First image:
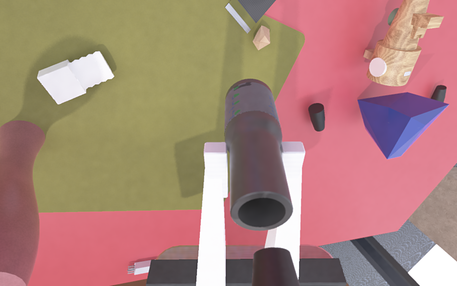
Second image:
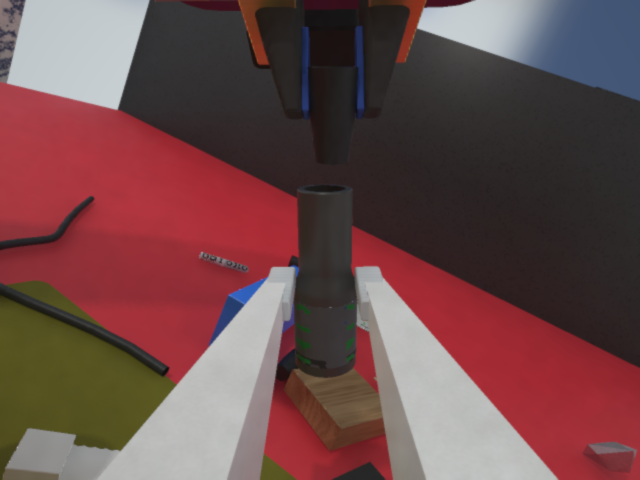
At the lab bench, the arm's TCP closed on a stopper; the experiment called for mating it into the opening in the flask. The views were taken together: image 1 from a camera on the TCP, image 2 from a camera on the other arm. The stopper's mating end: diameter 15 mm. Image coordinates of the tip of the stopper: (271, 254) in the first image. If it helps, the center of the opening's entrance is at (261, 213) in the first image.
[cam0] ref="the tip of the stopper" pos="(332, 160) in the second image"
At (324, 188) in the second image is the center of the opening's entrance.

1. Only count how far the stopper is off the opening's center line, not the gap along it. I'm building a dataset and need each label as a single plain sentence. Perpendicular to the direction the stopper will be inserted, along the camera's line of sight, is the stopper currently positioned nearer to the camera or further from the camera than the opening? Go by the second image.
It is positioned nearer to the camera.
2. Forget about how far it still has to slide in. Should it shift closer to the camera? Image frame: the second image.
No
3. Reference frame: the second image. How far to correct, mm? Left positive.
3 mm
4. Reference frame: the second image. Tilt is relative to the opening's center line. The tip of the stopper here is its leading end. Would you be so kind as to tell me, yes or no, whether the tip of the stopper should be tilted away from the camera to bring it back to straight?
No
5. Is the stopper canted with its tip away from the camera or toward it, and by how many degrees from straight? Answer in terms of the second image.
Tip away from the camera, 7°
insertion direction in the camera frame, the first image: [-0.01, -0.63, 0.77]
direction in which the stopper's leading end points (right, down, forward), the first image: [-0.01, -0.73, 0.69]
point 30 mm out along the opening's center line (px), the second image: (324, 101)
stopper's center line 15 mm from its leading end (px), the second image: (332, 115)
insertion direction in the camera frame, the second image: [0.01, 0.96, 0.27]
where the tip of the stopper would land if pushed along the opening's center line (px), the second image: (332, 191)
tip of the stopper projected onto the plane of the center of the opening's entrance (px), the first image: (268, 225)
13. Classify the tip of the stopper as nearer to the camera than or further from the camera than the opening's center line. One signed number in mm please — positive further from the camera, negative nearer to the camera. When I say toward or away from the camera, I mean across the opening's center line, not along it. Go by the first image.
7
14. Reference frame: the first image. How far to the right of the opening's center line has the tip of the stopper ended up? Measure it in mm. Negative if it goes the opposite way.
2
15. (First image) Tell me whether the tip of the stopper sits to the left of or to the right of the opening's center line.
right
